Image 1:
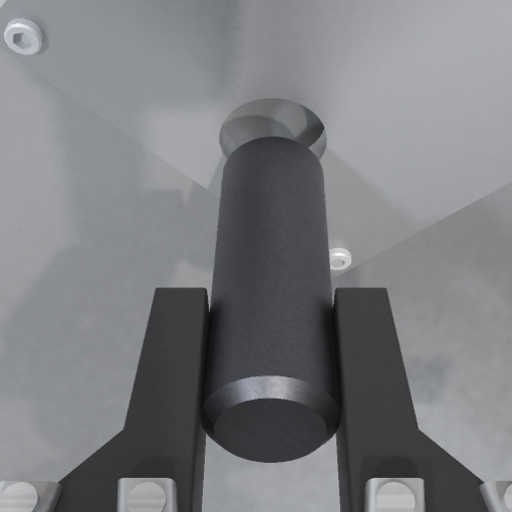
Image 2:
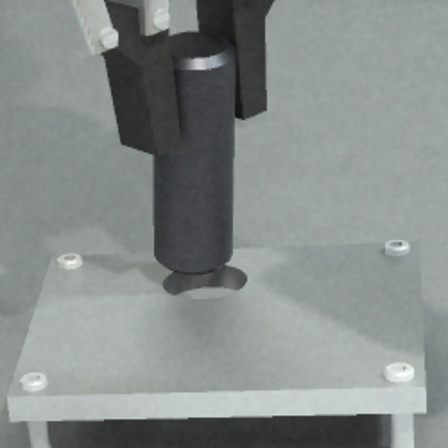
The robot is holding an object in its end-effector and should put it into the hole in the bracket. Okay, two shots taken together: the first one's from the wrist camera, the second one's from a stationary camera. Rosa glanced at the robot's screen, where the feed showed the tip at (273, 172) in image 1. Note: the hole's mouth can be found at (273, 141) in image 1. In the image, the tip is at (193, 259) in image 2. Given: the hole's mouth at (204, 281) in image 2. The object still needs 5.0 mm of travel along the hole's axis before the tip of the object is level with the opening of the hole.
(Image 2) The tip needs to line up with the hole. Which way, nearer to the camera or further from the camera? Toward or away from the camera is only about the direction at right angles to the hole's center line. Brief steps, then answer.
Image 2: tip at (193, 259), hole at (204, 281)
Image 1: tip at (273, 172), hole at (273, 141)
Let g be the gap along the axis, d the offset away from image 2's camera, and s the offset to the right in image 2
s ≈ -2.4 mm
In image 2 it looks 5.7 mm out along the axis: 0.91 g + 0.41 d = 5.7
In image 1 it looks 0.2 mm across the axis (right is positive): -0.62 d - 0.79 s = 0.2
Solving: g = 5.0 mm, d = 2.7 mm
=> Nearer
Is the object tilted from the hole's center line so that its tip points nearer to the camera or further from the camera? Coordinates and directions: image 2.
Further
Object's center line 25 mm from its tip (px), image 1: (272, 262)
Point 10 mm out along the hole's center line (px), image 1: (271, 178)
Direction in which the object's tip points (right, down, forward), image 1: [0.01, -0.68, 0.73]
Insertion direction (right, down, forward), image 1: [0.03, -0.78, 0.63]
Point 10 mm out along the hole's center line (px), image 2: (201, 244)
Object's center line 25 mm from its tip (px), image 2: (193, 170)
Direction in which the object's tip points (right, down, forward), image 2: [0.09, 0.86, 0.51]
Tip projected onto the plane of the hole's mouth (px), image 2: (194, 277)
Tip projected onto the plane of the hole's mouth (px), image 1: (273, 154)
